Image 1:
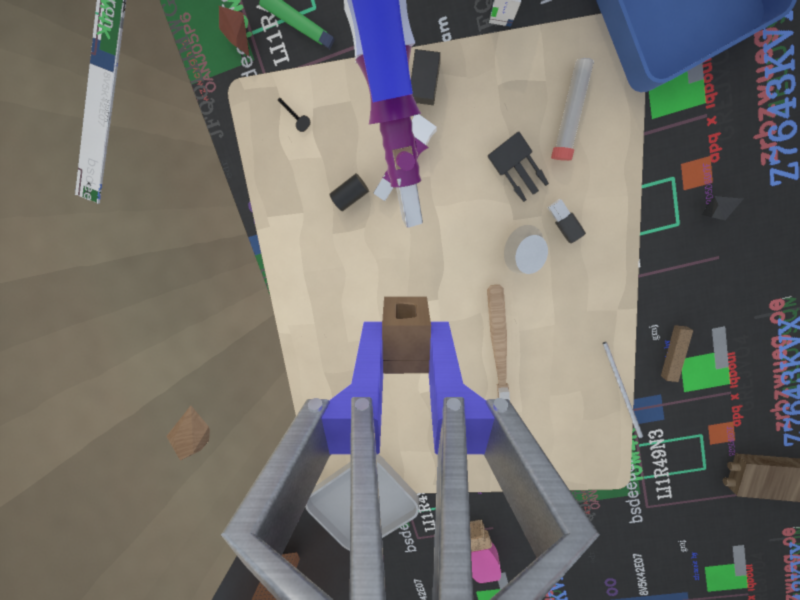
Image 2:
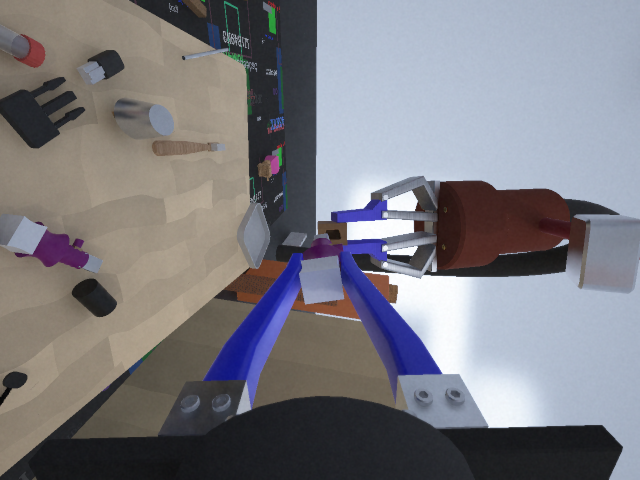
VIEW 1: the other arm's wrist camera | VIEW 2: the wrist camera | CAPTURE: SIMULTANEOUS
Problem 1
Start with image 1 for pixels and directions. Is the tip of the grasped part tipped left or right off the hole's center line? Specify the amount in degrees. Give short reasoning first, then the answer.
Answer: Tip at (412, 222)
30 mm back along its center line: (398, 142)
If it were straight, that would be at (414, 140)
The difference has a component of 15.3 px left
At about 2.76 px/mm, that's 15.3 / 2.76 = 5.5 mm
Its rear end leans asin(5.5 / 30) = 11° that way, so its tip points right
=> 11 degrees right

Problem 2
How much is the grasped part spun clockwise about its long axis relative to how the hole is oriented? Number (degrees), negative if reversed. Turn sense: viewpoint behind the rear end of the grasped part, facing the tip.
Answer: -7

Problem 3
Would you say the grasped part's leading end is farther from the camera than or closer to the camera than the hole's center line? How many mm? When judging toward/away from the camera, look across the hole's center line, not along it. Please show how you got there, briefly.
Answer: Tip at (412, 222), hole at (406, 310)
Gap along the axis ≈ 34.7 mm
Pushed straight in, it lands at (411, 299)
Its miss has a component of 10.3 px farther from the camera
Scale that way ≈ 1.09 px/mm
Offset = 10.3 / 1.09 = 9.4 mm
=> 9.4 mm farther
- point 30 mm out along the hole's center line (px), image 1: (406, 241)
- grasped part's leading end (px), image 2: (321, 238)
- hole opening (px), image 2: (332, 234)
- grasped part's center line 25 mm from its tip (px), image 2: (321, 251)
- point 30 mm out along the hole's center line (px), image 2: (334, 240)
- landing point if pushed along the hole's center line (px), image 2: (321, 232)

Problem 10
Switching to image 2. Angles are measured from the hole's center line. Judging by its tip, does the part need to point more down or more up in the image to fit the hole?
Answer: down

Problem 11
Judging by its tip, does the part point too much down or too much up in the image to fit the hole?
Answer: up

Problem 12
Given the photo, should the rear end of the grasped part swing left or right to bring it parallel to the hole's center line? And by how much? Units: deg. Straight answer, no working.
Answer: 0 degrees
